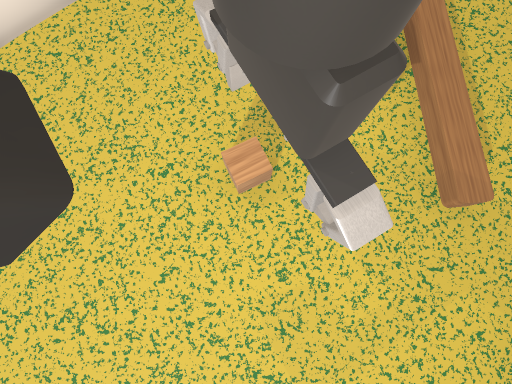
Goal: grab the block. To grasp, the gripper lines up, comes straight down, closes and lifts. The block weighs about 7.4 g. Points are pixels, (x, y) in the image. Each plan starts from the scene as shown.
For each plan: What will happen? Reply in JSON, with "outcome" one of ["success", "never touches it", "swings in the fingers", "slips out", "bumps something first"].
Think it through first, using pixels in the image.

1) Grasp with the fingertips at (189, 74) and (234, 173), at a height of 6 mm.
Way in: a finger hits the block at (250, 167).
Answer: {"outcome": "bumps something first"}

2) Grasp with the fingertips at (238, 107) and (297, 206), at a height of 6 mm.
Way in: clear.
The fingers overlap it by 18 mm from their tips.
Width at the pads: 21 mm
Once gripped, the pads press on it head-on.
Weight: about 7.4 g
Center of mass: (247, 166), 10 mm horizontally from the middle of where it's gripped
The pads can hold that.
Answer: {"outcome": "success"}
